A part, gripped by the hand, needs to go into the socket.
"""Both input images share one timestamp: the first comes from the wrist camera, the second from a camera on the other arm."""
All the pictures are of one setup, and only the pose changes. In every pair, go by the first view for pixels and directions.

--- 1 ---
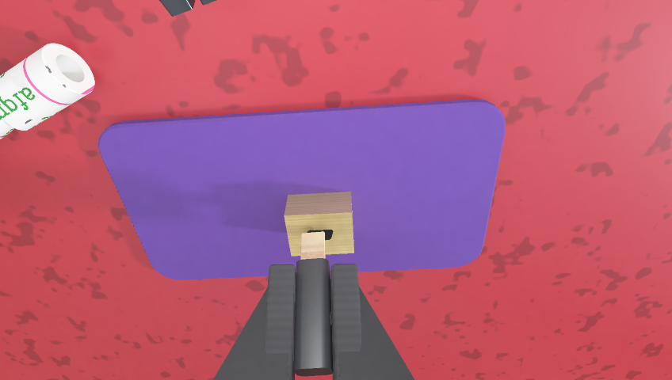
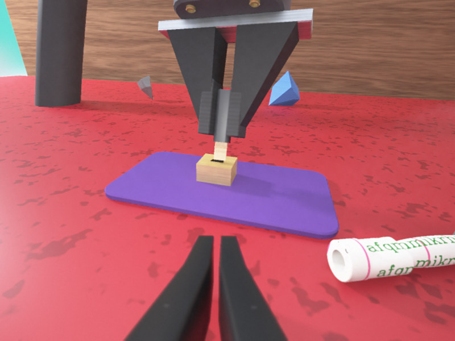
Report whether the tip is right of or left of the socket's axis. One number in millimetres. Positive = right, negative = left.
-2.2

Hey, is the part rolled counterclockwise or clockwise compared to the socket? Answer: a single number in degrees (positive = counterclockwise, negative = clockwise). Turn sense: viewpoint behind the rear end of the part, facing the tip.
2

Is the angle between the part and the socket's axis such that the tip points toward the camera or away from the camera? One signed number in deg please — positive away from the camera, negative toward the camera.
-20
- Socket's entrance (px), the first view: (320, 235)
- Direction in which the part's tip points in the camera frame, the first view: [-0.04, -0.81, 0.59]

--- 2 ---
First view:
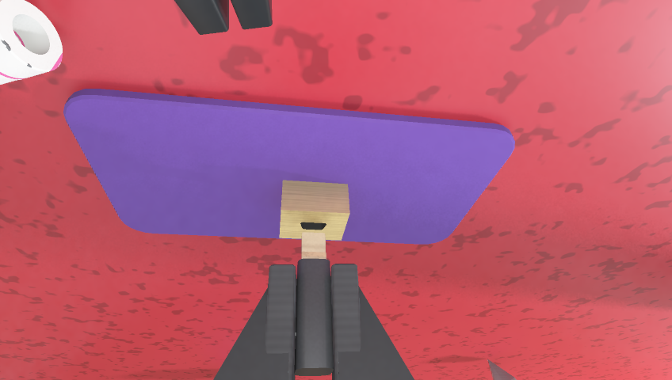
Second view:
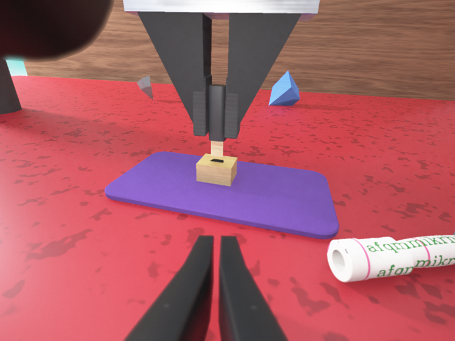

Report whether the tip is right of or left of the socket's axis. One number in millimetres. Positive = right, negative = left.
0.0

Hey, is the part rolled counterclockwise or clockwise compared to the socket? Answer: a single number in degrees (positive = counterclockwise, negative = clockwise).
0

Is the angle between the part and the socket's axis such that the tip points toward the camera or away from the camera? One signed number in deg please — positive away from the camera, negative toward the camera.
0
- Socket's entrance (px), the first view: (313, 226)
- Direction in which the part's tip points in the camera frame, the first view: [-0.04, -0.80, 0.60]

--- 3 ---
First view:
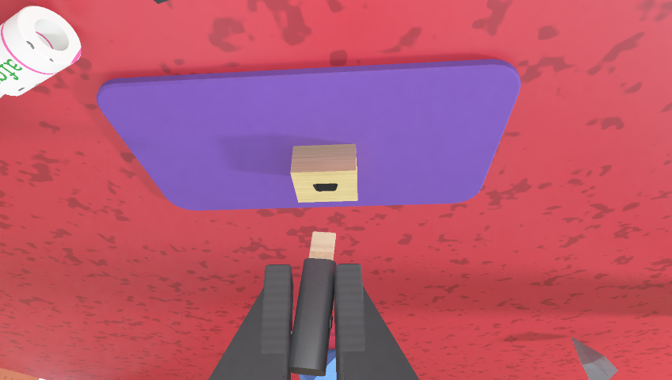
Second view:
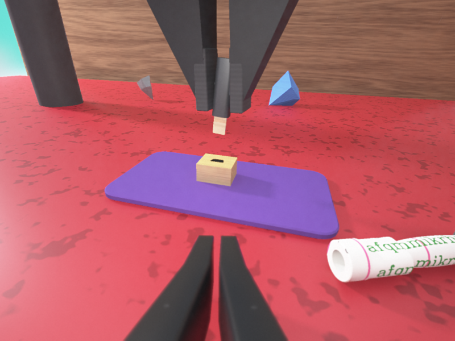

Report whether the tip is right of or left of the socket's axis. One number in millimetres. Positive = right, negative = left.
0.3

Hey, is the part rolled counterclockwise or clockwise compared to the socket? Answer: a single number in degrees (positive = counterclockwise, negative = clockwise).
0

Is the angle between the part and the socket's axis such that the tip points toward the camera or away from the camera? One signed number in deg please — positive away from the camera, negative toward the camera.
-1
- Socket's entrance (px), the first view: (325, 187)
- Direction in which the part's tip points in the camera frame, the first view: [0.10, -0.81, 0.57]

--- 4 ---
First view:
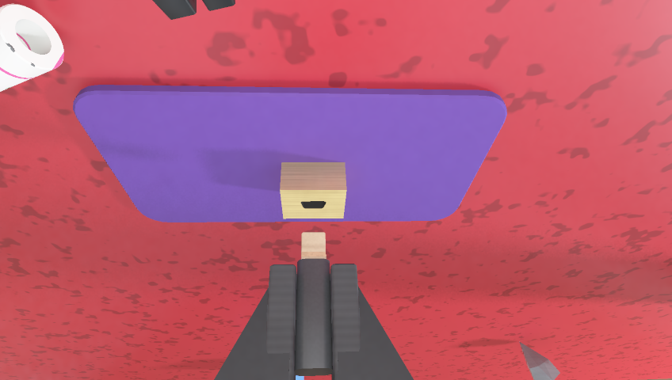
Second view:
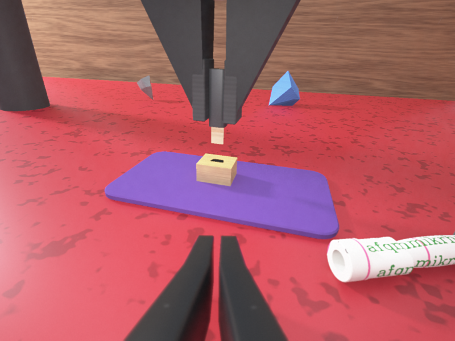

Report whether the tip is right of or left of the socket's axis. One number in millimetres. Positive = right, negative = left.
0.0

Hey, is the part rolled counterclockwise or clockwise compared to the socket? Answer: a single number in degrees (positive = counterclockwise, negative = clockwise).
0

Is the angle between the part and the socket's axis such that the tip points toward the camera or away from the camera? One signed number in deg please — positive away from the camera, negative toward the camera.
0
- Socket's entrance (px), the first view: (313, 204)
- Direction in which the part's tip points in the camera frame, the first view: [-0.04, -0.81, 0.59]

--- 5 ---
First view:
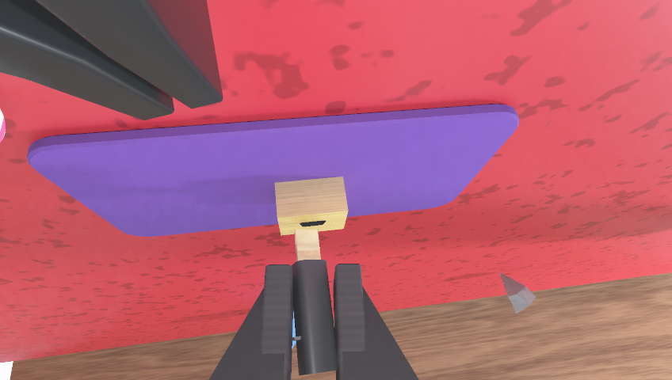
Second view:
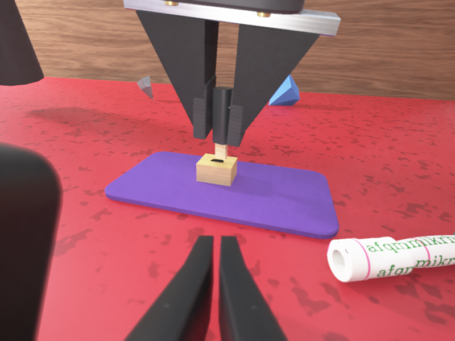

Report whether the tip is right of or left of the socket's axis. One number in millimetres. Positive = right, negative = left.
-2.8

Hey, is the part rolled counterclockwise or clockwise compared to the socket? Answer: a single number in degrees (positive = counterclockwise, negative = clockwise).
-21

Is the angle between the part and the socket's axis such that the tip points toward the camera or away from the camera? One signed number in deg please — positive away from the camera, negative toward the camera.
2
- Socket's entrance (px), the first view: (312, 223)
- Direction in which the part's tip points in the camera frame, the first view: [-0.13, -0.90, 0.42]
